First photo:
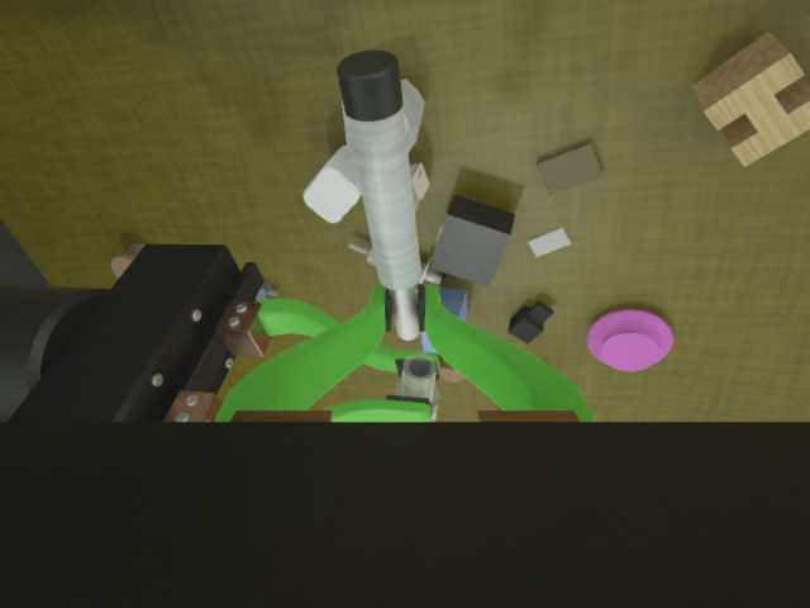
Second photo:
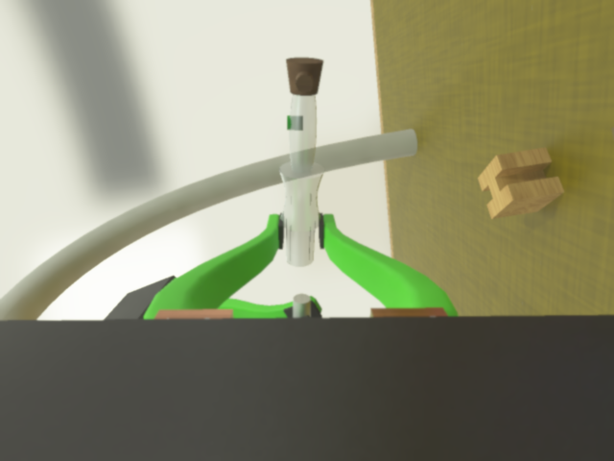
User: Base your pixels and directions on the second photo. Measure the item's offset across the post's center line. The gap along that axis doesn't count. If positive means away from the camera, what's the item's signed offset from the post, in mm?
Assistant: +2 mm

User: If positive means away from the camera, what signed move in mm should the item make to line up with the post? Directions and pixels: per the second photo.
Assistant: -2 mm

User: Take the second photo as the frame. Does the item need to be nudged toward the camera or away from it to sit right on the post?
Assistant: Toward it

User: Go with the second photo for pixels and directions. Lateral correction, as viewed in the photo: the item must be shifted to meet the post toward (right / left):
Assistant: Right

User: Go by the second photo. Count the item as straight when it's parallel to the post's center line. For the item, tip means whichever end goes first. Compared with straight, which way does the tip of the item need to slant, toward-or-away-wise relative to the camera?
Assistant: Toward the camera
